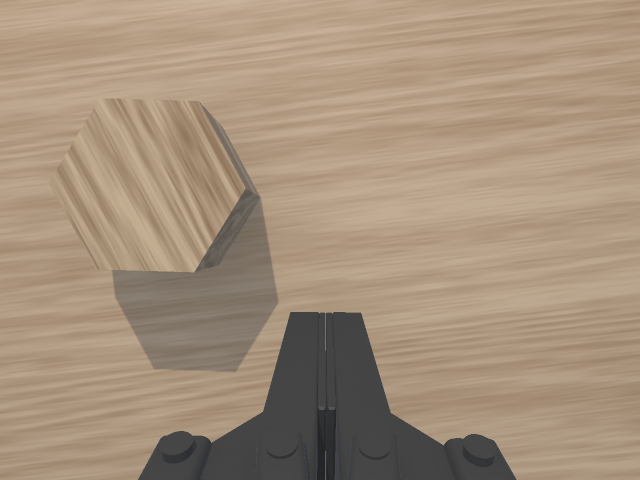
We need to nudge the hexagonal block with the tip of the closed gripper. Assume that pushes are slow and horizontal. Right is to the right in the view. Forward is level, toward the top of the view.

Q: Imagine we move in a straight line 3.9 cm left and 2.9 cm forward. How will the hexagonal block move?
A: It slides, and turns clockwise by about 20° (seen from above).

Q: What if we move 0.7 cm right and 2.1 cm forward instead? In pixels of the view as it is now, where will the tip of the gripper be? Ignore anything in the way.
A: (352, 267)

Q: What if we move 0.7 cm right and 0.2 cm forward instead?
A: (354, 339)

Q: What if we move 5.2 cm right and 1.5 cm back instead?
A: (529, 407)

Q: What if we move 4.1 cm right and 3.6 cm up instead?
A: (564, 404)
